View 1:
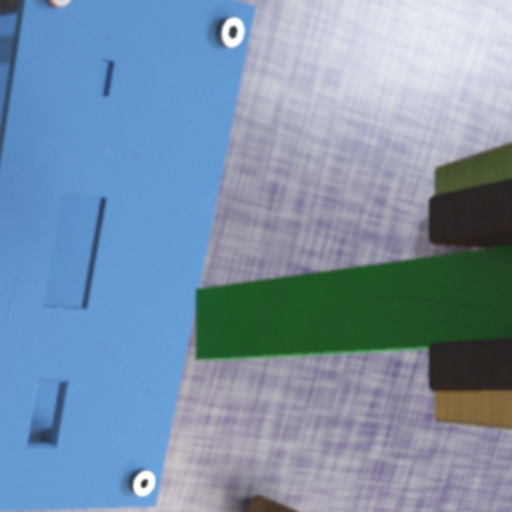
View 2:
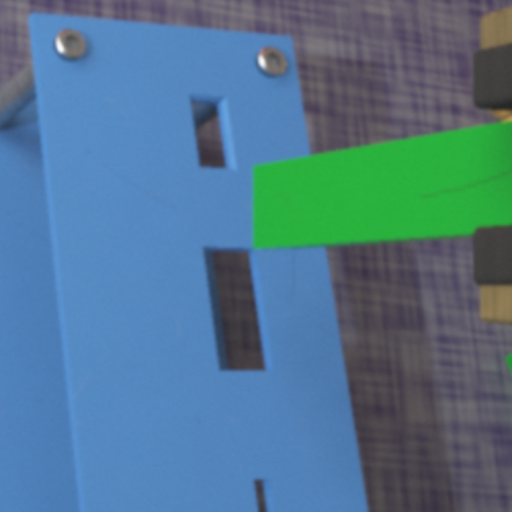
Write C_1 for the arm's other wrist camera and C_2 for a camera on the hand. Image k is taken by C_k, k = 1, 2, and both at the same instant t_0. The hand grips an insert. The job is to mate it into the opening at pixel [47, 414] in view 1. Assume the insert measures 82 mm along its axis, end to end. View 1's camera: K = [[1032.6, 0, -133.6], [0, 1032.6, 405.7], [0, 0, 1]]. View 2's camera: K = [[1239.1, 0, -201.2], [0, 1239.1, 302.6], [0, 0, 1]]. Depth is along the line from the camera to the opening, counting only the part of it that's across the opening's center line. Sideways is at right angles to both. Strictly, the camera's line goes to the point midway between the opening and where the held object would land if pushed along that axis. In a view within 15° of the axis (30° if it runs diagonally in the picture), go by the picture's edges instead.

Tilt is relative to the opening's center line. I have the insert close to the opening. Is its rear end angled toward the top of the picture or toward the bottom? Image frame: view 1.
Top
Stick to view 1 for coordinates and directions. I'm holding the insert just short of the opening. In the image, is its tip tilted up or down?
Down
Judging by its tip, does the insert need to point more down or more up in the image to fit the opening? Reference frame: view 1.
up
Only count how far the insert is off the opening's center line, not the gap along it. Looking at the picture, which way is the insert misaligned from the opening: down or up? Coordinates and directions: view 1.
Up
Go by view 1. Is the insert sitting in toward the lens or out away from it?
out
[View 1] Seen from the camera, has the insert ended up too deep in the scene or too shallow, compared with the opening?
Too deep
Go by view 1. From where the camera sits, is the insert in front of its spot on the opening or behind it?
behind
